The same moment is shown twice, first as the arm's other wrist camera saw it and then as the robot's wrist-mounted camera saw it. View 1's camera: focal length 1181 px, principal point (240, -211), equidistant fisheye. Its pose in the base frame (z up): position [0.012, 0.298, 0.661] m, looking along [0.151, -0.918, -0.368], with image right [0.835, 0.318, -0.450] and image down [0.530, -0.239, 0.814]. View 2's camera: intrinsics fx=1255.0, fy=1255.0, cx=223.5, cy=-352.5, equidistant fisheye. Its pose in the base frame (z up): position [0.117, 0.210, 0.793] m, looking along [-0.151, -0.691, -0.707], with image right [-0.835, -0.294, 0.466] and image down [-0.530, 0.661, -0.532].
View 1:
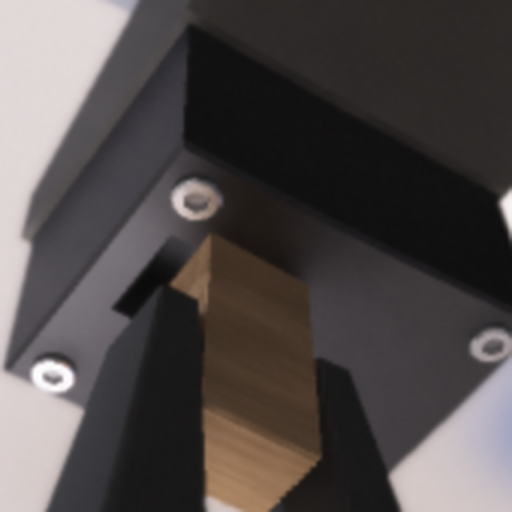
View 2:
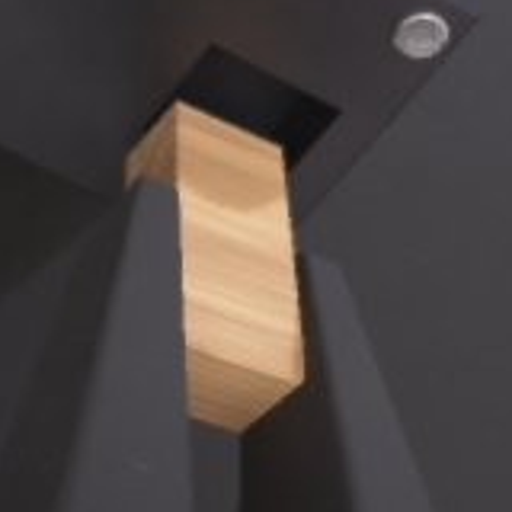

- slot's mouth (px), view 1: (200, 303)
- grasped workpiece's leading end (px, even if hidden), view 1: (236, 287)
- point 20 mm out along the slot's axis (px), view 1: (198, 408)
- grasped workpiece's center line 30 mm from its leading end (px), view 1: (232, 434)
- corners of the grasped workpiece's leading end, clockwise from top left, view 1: (213, 234), (302, 283), (258, 336), (170, 289)
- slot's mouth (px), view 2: (242, 121)
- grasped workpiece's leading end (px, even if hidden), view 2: (203, 150)
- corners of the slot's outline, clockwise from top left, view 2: (211, 42), (343, 111), (270, 193), (141, 129)
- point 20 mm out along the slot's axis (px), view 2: (247, 231)
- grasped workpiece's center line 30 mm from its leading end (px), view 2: (210, 349)
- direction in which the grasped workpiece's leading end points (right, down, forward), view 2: [-0.04, -0.36, 0.93]
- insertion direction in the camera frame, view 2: [-0.01, -0.25, 0.97]
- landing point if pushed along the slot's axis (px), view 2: (203, 145)
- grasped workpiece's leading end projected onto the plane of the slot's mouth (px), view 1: (235, 282)

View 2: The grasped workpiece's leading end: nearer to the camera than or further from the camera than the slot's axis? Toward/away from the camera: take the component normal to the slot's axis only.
further

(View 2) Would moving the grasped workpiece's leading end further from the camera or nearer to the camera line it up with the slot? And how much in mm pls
nearer, 3.5 mm

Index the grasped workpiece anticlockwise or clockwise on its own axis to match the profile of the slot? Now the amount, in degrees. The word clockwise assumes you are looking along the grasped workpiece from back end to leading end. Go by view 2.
0°

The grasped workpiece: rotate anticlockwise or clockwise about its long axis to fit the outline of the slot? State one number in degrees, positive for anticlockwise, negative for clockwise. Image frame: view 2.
0

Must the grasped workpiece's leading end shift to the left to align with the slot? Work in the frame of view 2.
no

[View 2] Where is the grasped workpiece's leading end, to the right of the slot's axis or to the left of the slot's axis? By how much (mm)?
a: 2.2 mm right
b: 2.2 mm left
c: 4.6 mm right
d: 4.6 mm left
d

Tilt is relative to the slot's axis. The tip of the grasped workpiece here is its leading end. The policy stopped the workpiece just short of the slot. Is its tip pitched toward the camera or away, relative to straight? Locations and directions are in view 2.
Its tip is pitched toward the camera.

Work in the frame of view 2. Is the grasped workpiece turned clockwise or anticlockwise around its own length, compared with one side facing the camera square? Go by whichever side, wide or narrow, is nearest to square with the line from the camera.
clockwise

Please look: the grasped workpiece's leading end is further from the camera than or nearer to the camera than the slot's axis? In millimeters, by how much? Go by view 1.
nearer, 3.7 mm

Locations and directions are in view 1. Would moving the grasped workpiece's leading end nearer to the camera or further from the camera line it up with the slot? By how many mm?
further, 3.7 mm

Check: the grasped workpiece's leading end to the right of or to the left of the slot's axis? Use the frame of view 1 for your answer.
right
